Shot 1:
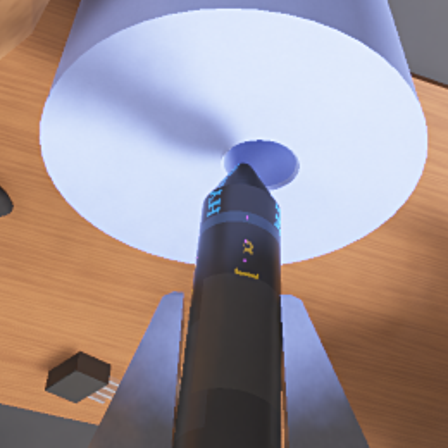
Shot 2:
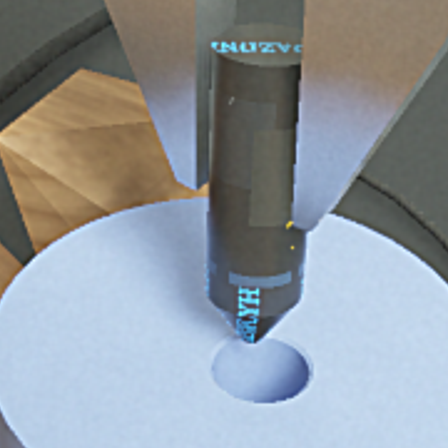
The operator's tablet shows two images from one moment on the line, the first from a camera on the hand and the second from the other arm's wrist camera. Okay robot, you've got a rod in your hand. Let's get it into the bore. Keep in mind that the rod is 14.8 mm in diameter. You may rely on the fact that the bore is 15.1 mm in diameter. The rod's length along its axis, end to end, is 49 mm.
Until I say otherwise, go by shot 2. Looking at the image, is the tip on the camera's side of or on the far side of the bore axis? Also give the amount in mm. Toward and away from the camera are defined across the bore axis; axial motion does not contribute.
far side, 3.8 mm
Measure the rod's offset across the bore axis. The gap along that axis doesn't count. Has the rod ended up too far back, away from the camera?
Yes
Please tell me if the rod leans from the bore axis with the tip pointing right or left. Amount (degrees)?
right, 1°
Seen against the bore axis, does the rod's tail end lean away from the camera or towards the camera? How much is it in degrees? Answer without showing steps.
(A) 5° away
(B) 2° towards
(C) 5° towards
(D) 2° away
A
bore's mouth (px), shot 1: (260, 166)
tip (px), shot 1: (243, 169)
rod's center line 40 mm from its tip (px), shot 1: (228, 426)
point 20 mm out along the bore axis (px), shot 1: (263, 273)
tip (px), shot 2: (251, 336)
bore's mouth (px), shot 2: (261, 366)
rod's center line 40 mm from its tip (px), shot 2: (264, 101)
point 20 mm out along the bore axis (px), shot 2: (271, 263)
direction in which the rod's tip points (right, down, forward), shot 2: [-0.02, 0.82, 0.57]
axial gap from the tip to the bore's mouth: 2.5 mm
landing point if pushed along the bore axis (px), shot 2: (250, 348)
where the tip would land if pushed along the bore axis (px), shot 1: (243, 157)
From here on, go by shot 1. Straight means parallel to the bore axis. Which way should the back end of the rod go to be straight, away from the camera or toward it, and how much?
Away from the camera, 4 degrees.
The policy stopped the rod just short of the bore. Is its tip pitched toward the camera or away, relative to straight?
Its tip is pitched away from the camera.
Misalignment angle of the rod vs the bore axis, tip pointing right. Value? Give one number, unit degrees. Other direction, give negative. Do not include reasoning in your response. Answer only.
3
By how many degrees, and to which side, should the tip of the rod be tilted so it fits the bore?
3° to the left
